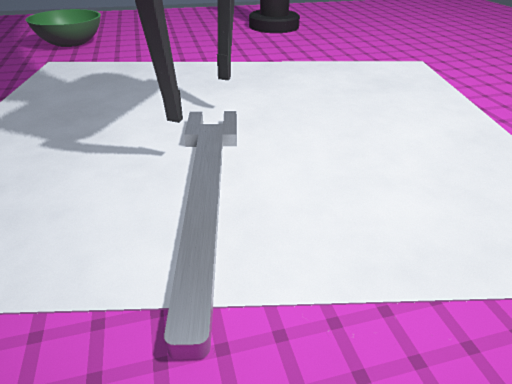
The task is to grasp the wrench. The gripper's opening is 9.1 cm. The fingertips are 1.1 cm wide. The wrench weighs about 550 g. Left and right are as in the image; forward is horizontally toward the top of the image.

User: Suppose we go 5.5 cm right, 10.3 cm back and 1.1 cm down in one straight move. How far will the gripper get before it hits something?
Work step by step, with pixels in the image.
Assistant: Path of the gripper's tip: (202, 97) to (265, 172)
Height above the table: 3.5 cm to 2.4 cm
Nothing is in the way.
Answer: All the way
